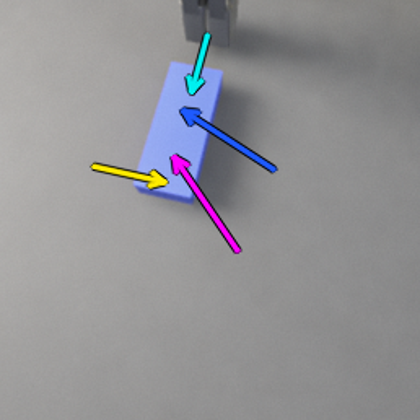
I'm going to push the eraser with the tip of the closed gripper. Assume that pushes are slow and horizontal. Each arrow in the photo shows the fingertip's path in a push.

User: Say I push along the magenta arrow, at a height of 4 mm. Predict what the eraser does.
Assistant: It slides, and turns clockwise by about 40° (seen from above).
